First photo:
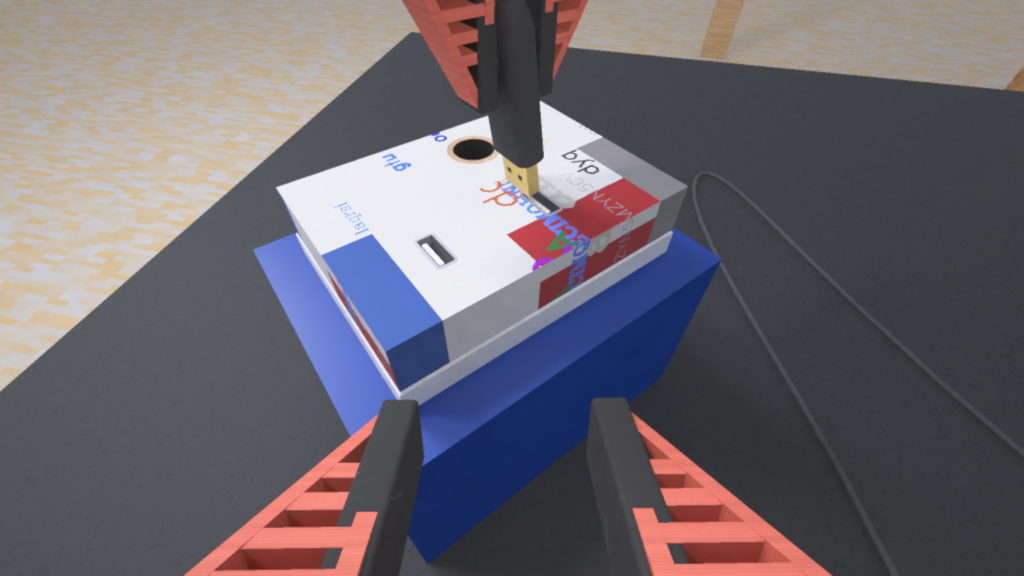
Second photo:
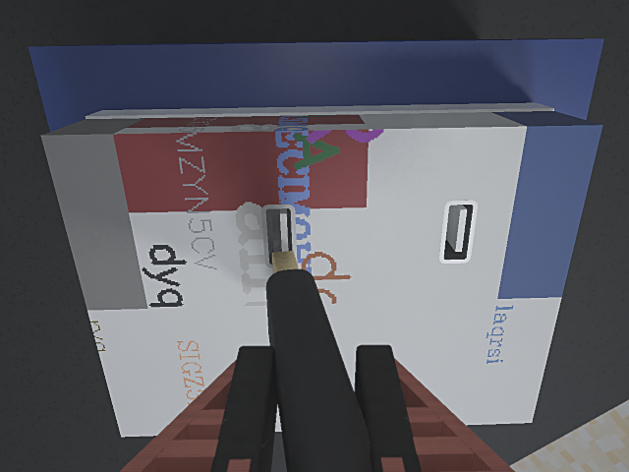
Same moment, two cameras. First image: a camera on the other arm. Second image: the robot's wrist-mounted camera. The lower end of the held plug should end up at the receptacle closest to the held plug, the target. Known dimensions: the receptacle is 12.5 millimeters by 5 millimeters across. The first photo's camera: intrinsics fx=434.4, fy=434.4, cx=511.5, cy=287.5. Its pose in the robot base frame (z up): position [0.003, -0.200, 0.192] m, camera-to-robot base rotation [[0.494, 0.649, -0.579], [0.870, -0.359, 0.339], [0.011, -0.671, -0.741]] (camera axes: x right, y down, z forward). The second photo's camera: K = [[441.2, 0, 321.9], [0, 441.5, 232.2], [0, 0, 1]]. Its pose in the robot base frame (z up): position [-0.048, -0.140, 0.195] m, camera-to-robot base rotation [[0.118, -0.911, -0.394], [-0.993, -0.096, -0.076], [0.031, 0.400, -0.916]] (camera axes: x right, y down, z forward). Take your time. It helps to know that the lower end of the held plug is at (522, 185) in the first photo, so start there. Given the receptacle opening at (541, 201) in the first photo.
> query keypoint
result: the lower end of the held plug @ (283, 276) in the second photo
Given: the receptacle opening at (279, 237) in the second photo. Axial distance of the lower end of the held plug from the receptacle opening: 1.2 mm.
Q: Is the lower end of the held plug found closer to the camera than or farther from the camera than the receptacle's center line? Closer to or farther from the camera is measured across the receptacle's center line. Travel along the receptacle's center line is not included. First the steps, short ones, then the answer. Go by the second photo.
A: The second photo: tip at (283, 276), receptacle at (279, 237)
The first photo: tip at (522, 185), receptacle at (541, 201)
Let g be the gap along the axis, d the offset away from the second photo's camera, and s the offset to the right in the second photo
s ≈ 1.8 mm
In the second photo it looks 8.1 mm out along the axis: 0.41 g + 0.91 d - 0.02 s = 8.1
In the first photo it looks 4.5 mm out along the axis: 0.8 g + 0.5 d - 0.33 s = 4.5
Solving: g = 1.1 mm, d = 8.5 mm
=> Farther
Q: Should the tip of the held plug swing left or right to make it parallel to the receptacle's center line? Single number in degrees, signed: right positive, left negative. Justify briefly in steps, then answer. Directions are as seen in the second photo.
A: Tip at (283, 276)
30 mm back along its center line: (306, 374)
If it were straight, that would be at (273, 375)
The difference has a component of 32.2 px right
At about 6.7 px/mm, that's 32.2 / 6.7 = 4.8 mm
Its rear end leans asin(4.8 / 30) = 9° that way, so its tip points left
=> +9
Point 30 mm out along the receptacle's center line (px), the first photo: (548, 103)
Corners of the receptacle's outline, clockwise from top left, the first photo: (522, 194), (534, 188), (560, 208), (548, 214)
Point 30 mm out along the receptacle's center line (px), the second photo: (267, 322)
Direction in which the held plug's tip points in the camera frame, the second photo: [-0.19, -0.40, 0.90]
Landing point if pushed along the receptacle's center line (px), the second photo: (284, 273)
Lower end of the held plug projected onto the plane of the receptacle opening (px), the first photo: (522, 188)
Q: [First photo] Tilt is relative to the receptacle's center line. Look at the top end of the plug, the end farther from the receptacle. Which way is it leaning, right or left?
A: Left
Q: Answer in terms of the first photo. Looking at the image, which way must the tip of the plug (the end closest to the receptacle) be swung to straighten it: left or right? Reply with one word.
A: left
